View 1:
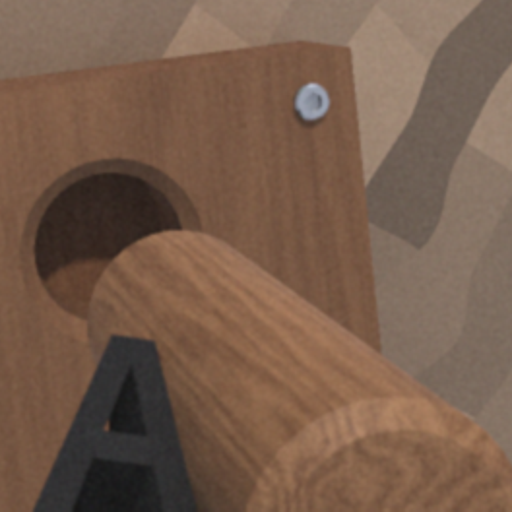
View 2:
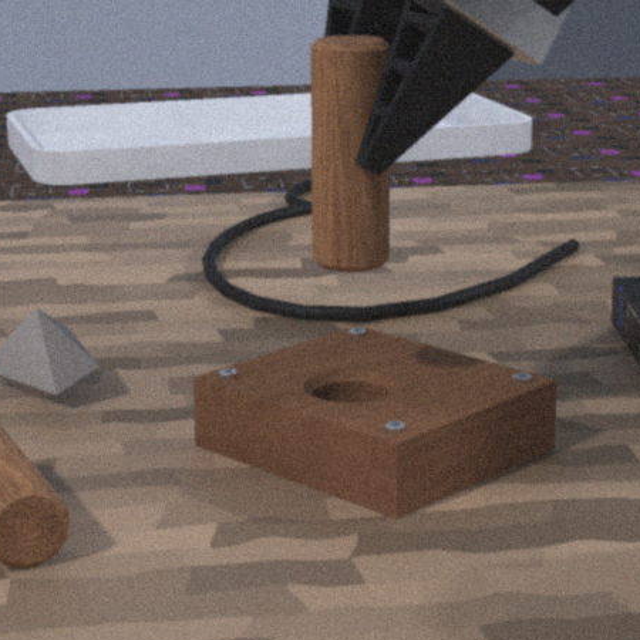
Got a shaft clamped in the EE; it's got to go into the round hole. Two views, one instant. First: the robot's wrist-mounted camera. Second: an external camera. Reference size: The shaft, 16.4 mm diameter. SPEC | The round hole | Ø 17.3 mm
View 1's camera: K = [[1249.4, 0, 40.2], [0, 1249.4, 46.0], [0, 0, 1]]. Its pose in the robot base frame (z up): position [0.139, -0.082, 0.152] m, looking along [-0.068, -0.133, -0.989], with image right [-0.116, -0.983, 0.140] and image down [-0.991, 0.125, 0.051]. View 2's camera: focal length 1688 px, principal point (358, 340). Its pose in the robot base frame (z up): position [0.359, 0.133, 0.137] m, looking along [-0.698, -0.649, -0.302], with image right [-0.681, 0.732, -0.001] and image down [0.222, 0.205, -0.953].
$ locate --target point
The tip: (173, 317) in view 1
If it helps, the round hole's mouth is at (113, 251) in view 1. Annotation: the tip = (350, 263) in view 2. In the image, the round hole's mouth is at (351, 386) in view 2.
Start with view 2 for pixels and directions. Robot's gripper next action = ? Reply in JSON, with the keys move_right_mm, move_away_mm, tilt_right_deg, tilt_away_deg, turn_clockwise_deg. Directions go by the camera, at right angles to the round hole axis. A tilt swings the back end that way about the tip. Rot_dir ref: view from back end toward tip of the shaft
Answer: {"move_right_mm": 0.0, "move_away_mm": 0.0, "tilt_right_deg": 0, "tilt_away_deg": 0, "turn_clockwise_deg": 0}

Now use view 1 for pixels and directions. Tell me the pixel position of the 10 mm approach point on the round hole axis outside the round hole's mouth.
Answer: (132, 272)

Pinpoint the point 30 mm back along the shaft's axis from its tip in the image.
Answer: (285, 438)

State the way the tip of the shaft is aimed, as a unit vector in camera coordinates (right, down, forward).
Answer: [-0.14, -0.05, 0.99]

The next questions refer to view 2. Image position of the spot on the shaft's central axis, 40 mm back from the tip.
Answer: (350, 75)

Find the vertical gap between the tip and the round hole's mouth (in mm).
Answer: 28 mm

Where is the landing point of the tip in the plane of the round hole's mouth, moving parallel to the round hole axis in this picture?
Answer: (351, 386)

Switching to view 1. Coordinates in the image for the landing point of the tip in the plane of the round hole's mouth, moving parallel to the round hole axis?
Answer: (113, 251)
